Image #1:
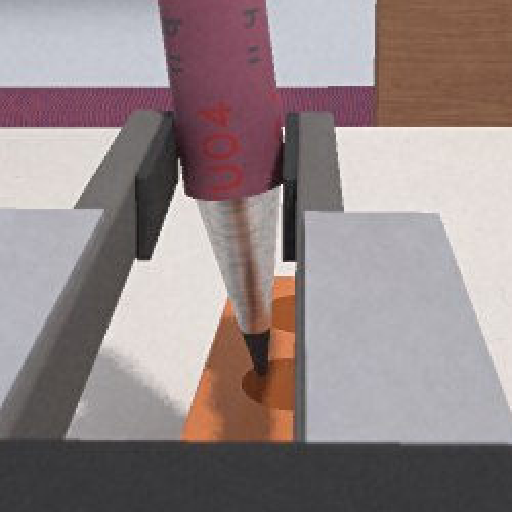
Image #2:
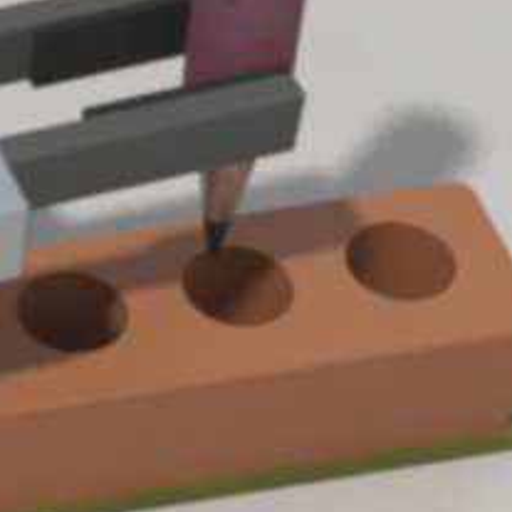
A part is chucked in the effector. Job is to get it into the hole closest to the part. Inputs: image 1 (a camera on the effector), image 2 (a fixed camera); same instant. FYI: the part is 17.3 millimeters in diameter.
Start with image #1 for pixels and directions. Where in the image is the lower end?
x=262, y=374
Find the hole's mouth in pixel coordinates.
x=296, y=382
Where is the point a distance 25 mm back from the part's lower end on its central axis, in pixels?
x=243, y=232
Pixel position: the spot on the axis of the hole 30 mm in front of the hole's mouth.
x=297, y=213
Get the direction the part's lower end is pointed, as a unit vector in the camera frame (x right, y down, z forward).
[0.12, 0.99, 0.12]
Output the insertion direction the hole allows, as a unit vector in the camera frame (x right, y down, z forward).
[-0.01, 0.99, 0.12]
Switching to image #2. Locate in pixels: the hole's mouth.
x=237, y=285
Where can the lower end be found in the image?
x=212, y=253
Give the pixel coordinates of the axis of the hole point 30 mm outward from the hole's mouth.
x=271, y=154
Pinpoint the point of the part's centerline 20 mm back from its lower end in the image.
x=226, y=155
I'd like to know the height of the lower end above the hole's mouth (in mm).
2.8
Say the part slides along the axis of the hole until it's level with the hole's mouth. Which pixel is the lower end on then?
x=209, y=265
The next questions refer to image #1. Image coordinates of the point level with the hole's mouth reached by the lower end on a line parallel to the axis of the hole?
x=261, y=390
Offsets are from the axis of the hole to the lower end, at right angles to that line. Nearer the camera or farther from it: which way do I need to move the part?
Farther from it.
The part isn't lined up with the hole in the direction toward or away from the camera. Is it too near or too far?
Too near
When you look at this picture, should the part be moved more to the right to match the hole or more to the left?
right
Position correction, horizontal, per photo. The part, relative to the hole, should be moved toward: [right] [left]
Right
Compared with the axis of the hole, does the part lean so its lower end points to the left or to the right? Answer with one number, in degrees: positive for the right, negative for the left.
8
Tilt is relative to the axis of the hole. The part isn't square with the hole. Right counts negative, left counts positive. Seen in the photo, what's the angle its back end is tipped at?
8°
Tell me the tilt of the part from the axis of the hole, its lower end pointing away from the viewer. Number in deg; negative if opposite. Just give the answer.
0
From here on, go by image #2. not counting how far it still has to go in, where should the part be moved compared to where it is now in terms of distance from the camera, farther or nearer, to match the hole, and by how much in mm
nearer, 3.4 mm
